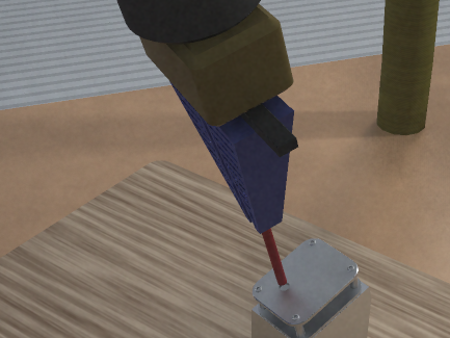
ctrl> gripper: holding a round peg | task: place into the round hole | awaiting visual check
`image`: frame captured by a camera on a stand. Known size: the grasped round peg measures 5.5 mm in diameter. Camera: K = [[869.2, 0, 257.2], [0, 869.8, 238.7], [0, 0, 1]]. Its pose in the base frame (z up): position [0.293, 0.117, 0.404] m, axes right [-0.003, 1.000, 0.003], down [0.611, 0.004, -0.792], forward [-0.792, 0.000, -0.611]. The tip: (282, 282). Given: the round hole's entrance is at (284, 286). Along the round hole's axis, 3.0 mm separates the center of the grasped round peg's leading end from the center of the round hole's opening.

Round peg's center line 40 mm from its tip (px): (268, 236)
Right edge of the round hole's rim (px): (289, 284)
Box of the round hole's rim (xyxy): [278, 282, 289, 290]
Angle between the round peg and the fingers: 0 degrees
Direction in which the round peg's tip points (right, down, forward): [0.21, 0.65, 0.73]
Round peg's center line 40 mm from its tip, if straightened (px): (268, 236)
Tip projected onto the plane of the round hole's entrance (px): (283, 285)

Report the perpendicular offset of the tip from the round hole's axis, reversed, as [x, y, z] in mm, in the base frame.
[0.7, 0.5, 0.0]

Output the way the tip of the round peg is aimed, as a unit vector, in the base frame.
[-0.19, 0.21, -0.96]

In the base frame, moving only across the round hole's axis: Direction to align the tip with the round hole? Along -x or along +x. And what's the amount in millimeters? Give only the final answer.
+x, 1 mm
